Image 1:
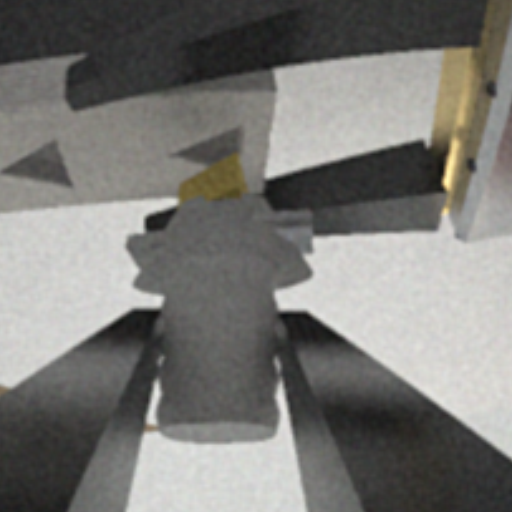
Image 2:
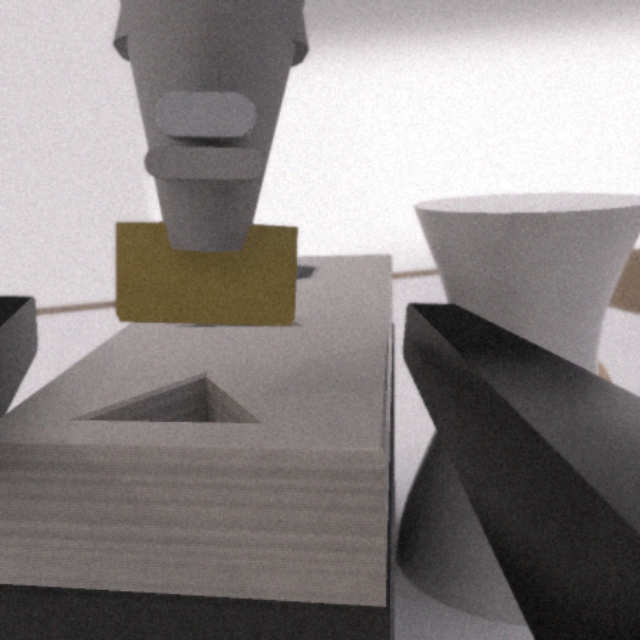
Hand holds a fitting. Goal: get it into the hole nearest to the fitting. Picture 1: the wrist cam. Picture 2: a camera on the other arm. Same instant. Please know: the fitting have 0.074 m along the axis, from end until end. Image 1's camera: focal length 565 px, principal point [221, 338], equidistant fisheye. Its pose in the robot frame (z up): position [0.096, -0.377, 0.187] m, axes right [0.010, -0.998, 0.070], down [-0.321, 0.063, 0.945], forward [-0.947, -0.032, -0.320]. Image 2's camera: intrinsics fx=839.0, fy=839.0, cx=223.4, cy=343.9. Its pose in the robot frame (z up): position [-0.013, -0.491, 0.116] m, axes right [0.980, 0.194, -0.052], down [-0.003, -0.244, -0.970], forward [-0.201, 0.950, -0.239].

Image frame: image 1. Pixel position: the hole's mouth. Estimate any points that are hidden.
[218, 153]
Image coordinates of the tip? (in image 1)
[222, 177]
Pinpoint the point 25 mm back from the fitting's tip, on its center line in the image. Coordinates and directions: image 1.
[221, 251]
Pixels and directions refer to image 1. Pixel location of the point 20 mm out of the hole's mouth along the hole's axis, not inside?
[222, 208]
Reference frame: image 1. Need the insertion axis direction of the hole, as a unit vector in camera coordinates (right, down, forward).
[-0.07, -0.94, 0.32]
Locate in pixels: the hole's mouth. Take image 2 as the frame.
[183, 402]
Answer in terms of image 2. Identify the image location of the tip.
[206, 317]
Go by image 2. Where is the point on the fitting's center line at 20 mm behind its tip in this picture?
[209, 163]
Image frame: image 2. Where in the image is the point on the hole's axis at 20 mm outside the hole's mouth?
[173, 258]
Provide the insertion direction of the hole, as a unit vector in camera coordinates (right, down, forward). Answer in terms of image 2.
[0.05, 0.97, 0.24]
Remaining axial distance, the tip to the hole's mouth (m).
0.0121 m
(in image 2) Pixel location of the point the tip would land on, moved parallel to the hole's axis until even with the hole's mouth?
[211, 404]
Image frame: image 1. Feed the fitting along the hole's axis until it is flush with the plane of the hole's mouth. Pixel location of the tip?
[219, 145]
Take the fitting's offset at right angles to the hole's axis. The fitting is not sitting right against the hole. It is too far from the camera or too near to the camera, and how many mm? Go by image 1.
Too near to the camera, by 4.1 mm.
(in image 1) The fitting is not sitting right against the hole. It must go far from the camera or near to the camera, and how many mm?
Far from the camera, by 4.1 mm.
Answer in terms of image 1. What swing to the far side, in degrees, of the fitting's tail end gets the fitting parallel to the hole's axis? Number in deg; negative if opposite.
4
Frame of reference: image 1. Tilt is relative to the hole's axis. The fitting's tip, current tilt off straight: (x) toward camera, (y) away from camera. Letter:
y
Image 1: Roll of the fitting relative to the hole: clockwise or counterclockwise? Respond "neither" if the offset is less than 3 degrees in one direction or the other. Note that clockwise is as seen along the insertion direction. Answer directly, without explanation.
counterclockwise
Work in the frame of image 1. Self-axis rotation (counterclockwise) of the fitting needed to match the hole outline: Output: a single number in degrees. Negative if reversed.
-11
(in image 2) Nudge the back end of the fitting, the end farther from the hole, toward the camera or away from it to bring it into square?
Toward the camera
